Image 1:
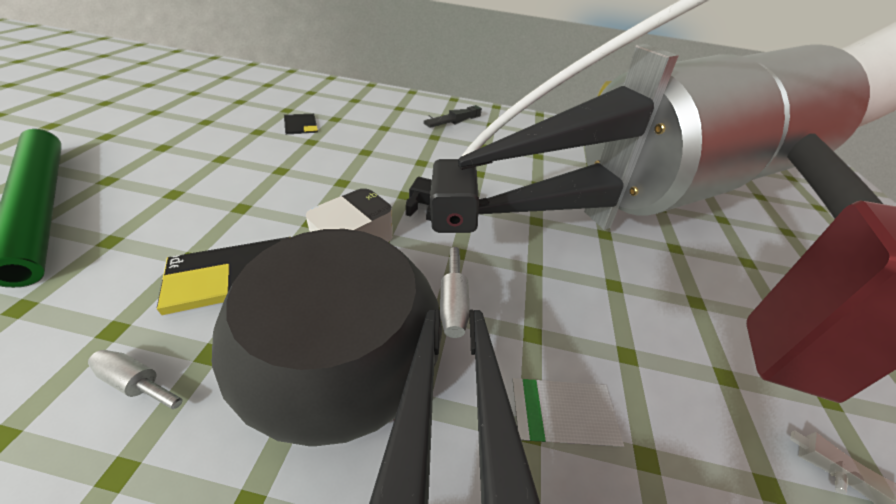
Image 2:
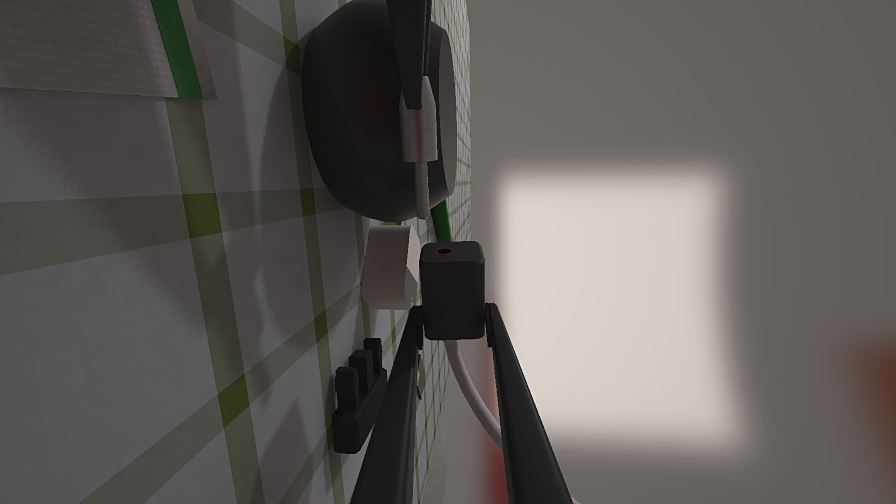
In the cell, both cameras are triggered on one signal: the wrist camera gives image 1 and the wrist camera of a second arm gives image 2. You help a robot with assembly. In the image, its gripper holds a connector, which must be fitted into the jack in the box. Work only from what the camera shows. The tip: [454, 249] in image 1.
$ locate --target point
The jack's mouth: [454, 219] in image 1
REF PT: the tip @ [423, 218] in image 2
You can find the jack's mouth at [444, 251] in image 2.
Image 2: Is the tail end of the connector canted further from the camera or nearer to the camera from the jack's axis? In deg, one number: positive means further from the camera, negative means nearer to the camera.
0
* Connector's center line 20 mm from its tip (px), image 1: [454, 286]
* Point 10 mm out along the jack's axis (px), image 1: [454, 235]
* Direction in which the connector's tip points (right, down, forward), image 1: [0.01, -0.69, 0.72]
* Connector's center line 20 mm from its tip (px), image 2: [419, 152]
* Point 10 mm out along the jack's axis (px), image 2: [443, 222]
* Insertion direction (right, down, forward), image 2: [0.04, 0.92, 0.38]
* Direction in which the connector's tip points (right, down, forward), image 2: [0.02, 0.92, 0.39]
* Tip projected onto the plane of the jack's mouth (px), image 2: [425, 252]
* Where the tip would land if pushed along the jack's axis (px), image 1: [454, 231]

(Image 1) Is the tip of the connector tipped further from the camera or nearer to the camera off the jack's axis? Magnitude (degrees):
Further, 1°
